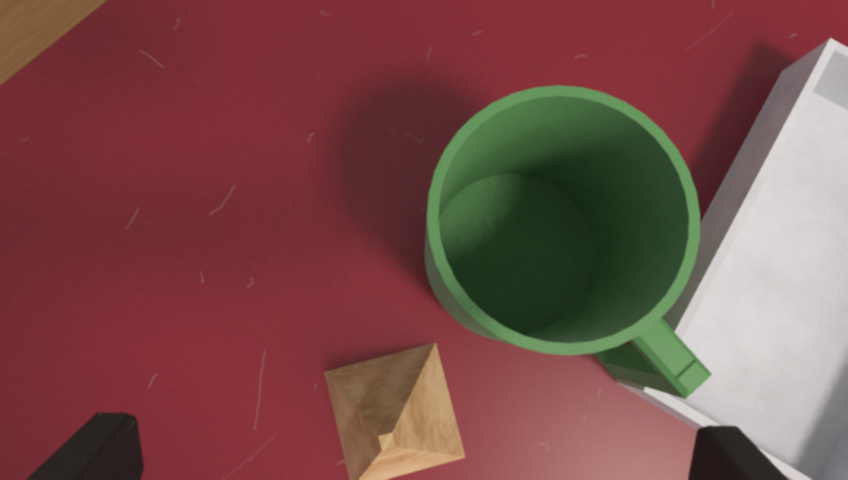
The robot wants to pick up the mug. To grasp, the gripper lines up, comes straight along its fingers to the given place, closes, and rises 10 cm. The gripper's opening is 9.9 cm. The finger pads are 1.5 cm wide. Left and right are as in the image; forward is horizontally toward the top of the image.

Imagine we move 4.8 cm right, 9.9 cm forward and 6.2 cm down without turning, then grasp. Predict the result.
The fingers miss it, and close on air.
